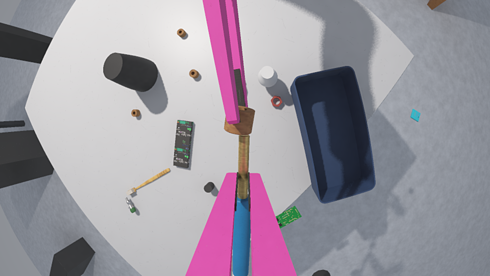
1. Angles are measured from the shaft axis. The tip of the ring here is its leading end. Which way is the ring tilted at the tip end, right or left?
Left

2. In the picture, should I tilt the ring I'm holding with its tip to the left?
No

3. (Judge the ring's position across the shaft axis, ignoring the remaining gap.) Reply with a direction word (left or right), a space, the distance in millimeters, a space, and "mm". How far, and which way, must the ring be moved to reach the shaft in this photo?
right 4.1 mm

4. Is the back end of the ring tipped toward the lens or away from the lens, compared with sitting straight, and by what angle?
Toward the lens, 7°

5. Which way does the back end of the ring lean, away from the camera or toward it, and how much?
Toward the camera, 7 degrees.

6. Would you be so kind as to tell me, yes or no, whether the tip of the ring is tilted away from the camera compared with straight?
Yes
